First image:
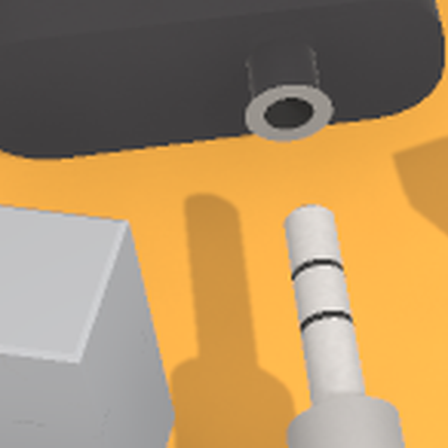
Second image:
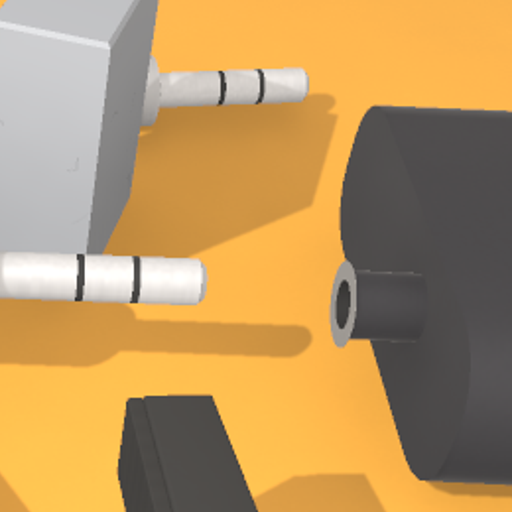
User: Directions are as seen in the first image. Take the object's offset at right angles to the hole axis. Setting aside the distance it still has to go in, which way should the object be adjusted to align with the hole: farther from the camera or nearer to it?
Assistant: Farther
